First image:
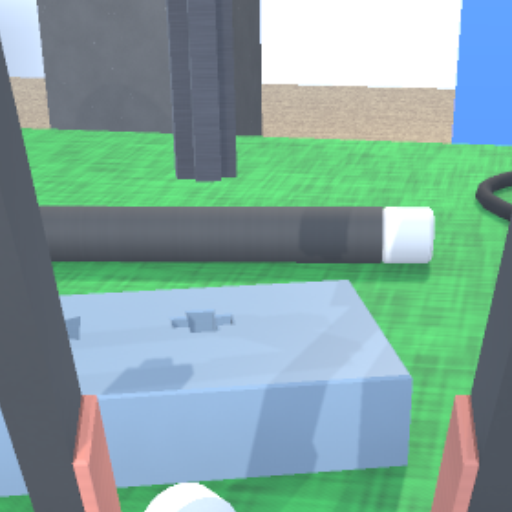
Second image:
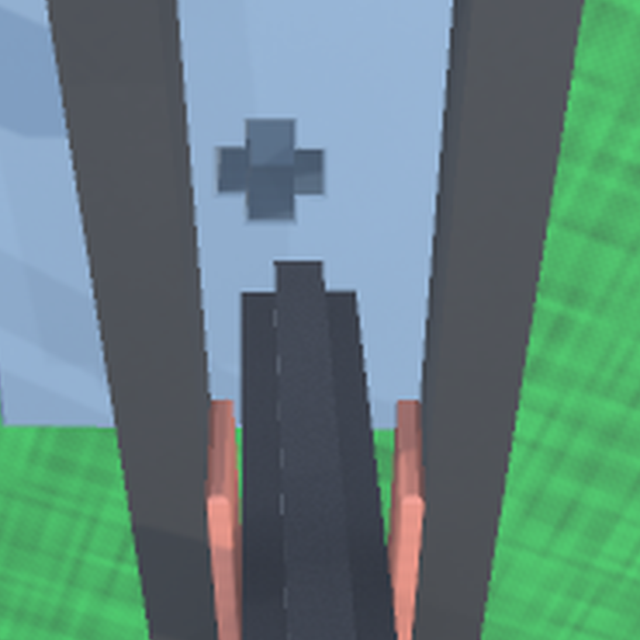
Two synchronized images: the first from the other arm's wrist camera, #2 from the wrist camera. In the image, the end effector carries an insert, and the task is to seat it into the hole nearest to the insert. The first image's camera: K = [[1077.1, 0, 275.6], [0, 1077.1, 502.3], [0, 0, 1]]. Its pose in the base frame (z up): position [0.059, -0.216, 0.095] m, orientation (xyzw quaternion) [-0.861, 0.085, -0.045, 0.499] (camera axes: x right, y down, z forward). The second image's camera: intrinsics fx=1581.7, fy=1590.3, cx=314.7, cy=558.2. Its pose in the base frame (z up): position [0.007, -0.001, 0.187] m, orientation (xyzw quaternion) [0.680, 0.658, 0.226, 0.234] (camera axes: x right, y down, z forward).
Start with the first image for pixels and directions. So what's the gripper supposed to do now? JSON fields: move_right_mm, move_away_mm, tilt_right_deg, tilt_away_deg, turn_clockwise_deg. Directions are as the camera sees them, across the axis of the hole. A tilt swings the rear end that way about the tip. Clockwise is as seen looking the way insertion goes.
{"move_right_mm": -1.9, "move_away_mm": -3.7, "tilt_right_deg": 0, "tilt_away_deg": -2, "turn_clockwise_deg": 1}
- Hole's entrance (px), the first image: (202, 320)
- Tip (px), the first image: (206, 175)
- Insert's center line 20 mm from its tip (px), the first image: (201, 64)
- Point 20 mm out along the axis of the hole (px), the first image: (197, 222)
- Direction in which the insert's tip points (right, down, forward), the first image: [0.01, 0.89, 0.46]
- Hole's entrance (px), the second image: (269, 172)
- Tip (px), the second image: (298, 312)
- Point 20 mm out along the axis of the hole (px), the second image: (265, 254)
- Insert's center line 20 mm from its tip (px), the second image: (305, 421)
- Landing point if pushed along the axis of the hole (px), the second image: (300, 191)
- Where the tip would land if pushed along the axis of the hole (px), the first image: (211, 314)
